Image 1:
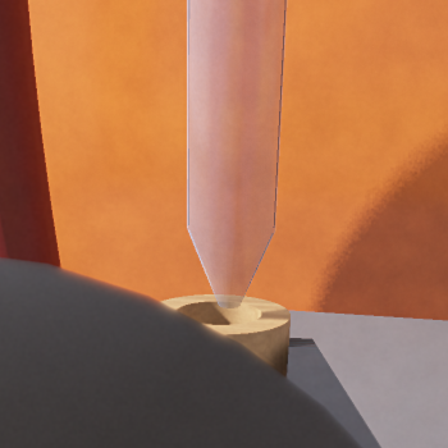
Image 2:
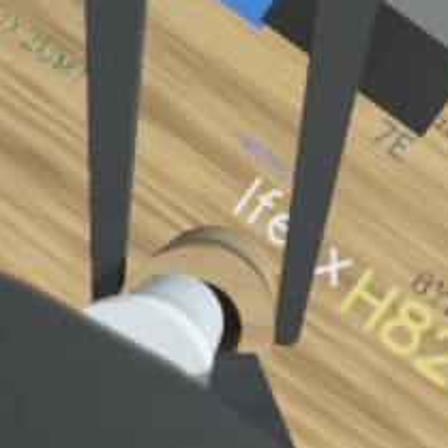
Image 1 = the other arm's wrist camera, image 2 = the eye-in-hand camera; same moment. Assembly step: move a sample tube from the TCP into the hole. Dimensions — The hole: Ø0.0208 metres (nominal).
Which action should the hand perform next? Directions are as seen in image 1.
Shift the sample tube 2.5 mm left and 3.8 mm away from the camera. Then slide it straight in.
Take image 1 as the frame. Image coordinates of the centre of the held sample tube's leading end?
[229, 305]
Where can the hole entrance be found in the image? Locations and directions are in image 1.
[218, 312]
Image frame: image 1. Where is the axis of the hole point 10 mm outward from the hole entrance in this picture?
[219, 271]
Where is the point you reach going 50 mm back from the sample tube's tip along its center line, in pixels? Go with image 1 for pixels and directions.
[235, 69]
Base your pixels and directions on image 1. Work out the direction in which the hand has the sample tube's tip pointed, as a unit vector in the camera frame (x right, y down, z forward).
[-0.03, 0.93, 0.38]
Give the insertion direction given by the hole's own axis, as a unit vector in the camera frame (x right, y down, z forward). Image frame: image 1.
[-0.03, 0.93, 0.36]
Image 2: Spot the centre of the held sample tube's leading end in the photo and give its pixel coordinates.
[180, 312]
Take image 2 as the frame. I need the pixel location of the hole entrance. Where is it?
[193, 328]
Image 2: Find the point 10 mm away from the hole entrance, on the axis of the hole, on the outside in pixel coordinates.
[189, 336]
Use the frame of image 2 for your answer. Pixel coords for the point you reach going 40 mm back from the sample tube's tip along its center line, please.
[159, 340]
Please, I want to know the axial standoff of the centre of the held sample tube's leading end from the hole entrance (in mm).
2.9 mm
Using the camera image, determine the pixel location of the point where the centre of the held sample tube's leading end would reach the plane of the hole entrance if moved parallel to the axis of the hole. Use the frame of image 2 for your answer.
[181, 310]
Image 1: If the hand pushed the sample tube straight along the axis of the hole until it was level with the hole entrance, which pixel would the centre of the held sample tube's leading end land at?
[229, 317]
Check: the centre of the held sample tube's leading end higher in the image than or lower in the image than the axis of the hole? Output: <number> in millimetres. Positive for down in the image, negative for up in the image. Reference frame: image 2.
-3.8
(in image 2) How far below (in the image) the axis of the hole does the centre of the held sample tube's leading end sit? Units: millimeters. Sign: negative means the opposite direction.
-3.8
